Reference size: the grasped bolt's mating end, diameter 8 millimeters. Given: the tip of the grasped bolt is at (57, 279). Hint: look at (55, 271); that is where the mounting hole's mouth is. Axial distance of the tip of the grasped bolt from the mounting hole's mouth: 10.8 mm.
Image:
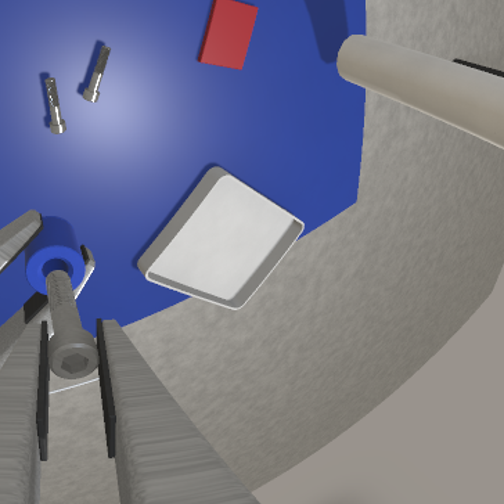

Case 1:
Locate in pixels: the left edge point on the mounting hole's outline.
(42, 273)
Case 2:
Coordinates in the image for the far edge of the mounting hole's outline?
(57, 282)
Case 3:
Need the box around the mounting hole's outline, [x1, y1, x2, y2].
[41, 260, 69, 283]
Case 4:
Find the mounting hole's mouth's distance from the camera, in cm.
17.3 cm
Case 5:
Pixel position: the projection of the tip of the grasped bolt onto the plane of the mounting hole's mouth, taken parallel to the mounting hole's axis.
(55, 264)
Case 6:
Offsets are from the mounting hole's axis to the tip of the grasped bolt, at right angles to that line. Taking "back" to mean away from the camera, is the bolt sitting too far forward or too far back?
too far forward
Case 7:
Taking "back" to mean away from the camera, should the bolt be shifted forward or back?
back
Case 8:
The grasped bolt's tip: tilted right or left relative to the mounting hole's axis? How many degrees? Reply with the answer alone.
Left, 1°
